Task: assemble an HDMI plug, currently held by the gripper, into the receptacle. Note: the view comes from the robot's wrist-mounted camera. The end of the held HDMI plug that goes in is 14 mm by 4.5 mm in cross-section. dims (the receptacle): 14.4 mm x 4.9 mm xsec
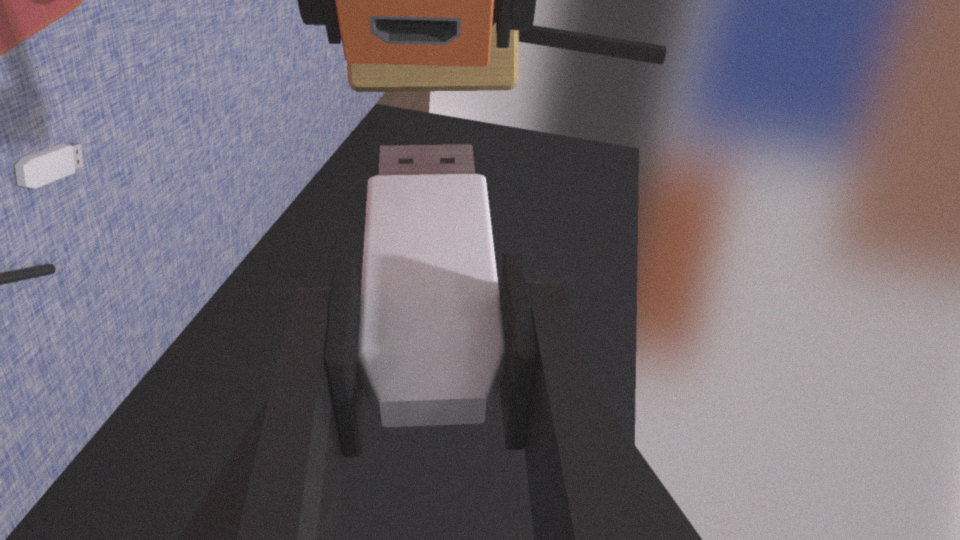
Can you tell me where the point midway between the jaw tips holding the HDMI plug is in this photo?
(430, 307)

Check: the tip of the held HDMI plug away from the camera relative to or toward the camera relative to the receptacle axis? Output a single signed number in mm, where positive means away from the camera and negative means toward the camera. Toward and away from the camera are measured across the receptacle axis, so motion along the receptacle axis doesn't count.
-0.7

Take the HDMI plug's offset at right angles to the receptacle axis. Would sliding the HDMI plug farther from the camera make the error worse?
No

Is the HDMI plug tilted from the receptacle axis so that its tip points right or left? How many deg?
Left, 2 degrees

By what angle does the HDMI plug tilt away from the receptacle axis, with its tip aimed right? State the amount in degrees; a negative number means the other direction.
-2

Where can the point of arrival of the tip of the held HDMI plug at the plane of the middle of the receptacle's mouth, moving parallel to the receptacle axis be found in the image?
(431, 28)

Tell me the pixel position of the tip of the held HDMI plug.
(426, 156)

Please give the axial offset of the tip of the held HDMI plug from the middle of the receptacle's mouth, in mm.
28.1 mm

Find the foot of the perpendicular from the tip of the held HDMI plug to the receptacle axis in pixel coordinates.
(409, 157)

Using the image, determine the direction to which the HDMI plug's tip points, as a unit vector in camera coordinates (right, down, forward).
[-0.07, -0.71, 0.70]

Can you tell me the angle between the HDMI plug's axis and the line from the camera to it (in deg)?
36 degrees

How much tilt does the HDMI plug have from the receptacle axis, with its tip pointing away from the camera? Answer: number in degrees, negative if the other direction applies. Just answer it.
15

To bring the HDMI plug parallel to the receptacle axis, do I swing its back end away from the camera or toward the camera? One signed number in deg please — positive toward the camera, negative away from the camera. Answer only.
-15

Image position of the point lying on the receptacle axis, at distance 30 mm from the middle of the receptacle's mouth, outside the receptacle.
(408, 167)

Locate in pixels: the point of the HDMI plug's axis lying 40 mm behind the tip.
(432, 362)

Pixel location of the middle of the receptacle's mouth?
(415, 30)
